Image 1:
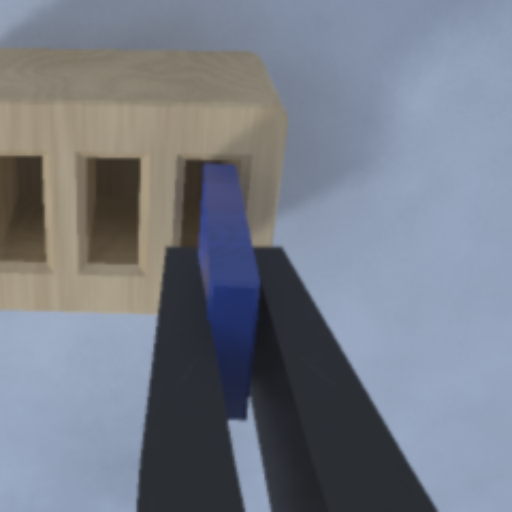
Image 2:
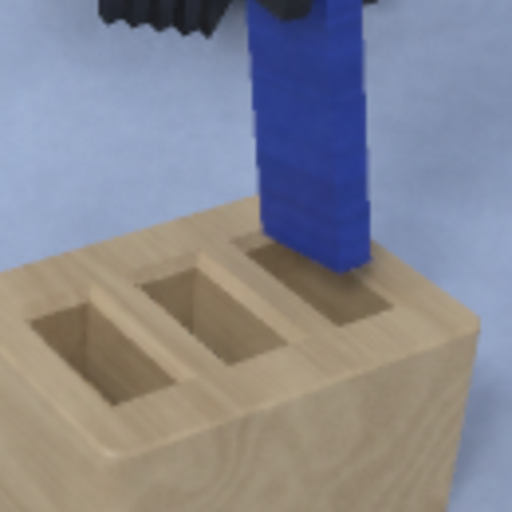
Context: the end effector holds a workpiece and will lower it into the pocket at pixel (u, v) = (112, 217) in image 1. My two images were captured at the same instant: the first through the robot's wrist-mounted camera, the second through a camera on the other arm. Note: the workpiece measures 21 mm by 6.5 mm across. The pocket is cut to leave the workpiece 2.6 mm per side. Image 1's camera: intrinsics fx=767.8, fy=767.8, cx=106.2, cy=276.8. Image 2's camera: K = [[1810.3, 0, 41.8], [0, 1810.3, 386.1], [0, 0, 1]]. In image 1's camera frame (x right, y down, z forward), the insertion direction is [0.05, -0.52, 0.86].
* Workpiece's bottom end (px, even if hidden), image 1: (216, 211)
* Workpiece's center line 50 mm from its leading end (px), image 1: (224, 305)
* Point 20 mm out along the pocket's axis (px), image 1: (108, 262)
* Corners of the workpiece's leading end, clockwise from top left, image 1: (206, 165), (232, 166), (225, 255), (201, 254)
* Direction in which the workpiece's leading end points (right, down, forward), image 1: [0.11, -0.37, 0.92]
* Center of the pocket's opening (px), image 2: (213, 304)
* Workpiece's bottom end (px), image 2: (315, 249)
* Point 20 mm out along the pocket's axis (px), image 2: (222, 195)
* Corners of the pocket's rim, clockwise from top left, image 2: (138, 275), (197, 256), (292, 334), (231, 355)
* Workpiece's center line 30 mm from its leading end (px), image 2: (306, 79)
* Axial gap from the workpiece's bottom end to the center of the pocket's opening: 1.9 mm
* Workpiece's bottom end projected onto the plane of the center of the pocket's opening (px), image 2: (314, 259)
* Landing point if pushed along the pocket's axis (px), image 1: (215, 207)
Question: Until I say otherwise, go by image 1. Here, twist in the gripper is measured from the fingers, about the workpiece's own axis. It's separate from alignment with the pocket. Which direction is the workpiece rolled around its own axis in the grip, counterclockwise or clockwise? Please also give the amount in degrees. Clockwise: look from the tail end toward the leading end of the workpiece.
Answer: Clockwise, 1°
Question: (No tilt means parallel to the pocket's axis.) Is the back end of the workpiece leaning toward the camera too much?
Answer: Yes
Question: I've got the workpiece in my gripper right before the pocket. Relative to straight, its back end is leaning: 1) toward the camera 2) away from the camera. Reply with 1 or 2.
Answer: 1
